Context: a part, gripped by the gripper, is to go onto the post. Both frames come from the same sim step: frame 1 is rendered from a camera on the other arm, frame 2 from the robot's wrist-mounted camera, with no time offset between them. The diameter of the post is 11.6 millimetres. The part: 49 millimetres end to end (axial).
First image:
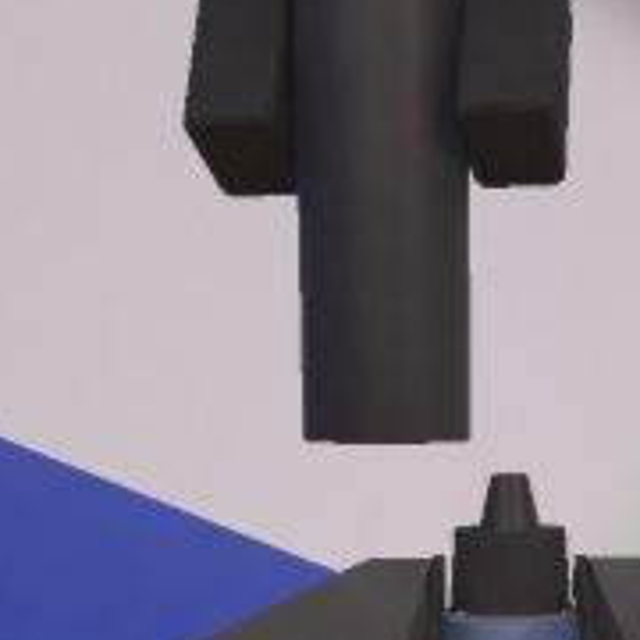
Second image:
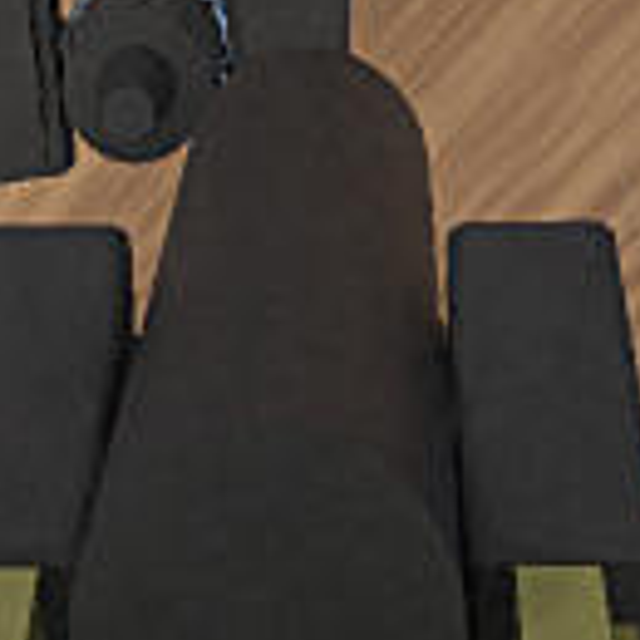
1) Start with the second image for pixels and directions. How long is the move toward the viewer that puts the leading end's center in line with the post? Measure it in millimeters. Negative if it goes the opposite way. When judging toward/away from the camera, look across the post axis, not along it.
+0.3

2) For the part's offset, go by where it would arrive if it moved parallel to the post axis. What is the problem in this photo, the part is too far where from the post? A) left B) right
B

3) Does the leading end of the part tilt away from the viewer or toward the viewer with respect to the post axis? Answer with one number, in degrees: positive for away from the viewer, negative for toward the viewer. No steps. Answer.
0

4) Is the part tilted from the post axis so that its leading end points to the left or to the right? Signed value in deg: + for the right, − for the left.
+1
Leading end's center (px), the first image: (387, 441)
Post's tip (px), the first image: (509, 474)
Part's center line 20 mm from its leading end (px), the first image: (384, 227)
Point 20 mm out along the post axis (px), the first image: (507, 253)
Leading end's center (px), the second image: (308, 170)
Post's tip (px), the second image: (127, 112)
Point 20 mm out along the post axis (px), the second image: (87, 236)
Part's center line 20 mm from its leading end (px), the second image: (295, 307)
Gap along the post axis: 3.0 mm
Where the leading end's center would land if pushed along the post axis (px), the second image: (309, 153)
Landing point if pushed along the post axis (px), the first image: (387, 473)

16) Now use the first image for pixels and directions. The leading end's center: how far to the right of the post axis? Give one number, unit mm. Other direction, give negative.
-11.5

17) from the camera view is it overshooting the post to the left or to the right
to the left
